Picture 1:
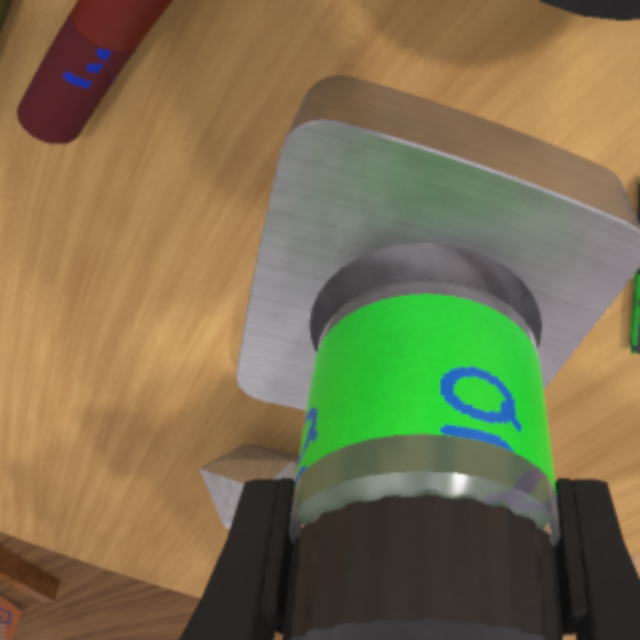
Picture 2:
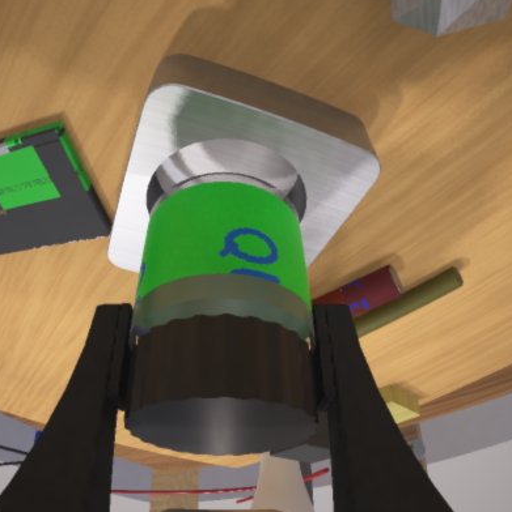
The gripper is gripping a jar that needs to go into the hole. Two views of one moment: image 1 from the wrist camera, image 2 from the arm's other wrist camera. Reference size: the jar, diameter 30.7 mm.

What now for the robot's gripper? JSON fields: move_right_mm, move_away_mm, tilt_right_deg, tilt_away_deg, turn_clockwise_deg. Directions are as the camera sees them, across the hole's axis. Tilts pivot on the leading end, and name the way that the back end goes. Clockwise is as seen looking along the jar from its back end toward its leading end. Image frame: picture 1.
{"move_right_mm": -0.4, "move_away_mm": 1.0, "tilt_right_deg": 0, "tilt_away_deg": 0, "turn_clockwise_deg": 0}

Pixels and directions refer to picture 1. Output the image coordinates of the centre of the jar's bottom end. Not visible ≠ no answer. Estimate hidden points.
[427, 355]

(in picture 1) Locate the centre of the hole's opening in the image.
[425, 336]

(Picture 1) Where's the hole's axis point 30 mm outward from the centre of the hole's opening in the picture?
[421, 518]

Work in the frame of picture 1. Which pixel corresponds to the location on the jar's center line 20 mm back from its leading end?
[425, 475]

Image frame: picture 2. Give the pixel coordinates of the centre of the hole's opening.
[226, 206]

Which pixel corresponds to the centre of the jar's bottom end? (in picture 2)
[224, 224]

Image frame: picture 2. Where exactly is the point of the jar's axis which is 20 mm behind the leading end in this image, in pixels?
[222, 304]

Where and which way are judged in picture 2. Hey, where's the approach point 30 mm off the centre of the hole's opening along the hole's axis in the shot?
[224, 327]

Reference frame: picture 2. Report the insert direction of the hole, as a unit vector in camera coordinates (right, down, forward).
[0.00, -0.79, 0.61]

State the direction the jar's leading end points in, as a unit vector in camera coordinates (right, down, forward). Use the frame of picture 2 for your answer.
[0.00, -0.80, 0.60]

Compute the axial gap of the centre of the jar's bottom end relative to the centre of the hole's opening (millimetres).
5

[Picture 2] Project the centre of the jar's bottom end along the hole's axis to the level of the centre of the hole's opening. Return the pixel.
[224, 209]

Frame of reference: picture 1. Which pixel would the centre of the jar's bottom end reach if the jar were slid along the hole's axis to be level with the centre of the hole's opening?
[428, 331]

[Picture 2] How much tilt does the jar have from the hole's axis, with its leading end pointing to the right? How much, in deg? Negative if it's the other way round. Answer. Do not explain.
0
